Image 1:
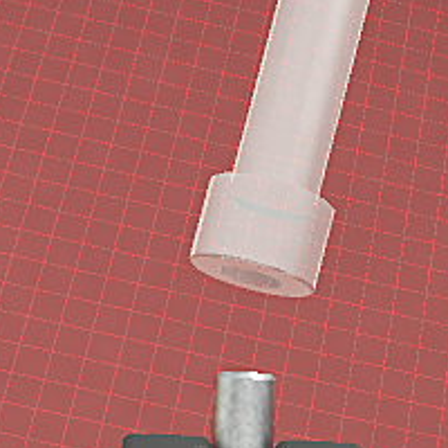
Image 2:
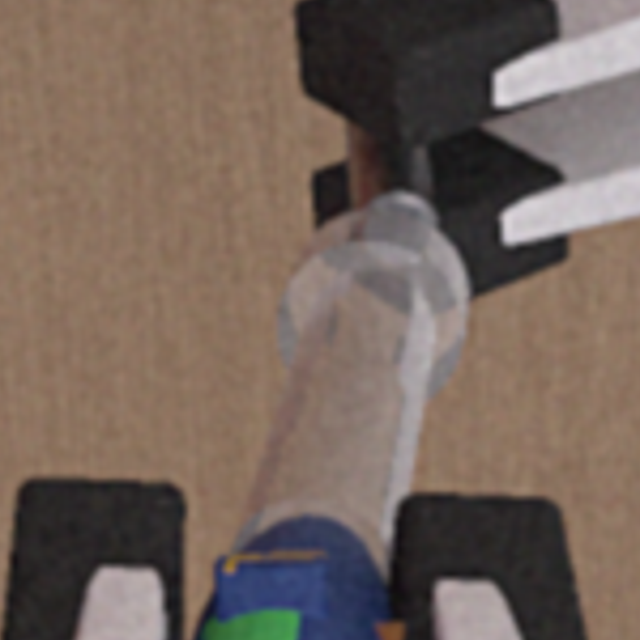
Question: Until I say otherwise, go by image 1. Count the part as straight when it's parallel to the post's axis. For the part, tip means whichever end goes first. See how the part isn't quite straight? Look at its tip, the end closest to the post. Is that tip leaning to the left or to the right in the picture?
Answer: Left

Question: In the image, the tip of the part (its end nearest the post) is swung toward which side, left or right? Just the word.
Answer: left

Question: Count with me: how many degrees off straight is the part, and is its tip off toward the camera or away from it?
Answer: 7.1 degrees, toward the camera.

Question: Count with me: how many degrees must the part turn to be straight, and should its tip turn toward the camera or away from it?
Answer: 7.1 degrees, away from the camera.

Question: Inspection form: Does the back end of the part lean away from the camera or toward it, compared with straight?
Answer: The back end leans 7.1° away from the camera.

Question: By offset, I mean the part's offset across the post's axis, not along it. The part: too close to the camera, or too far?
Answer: Too far

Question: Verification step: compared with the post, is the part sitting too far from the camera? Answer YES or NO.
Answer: YES

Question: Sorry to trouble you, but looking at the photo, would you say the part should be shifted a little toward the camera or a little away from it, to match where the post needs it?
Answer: toward
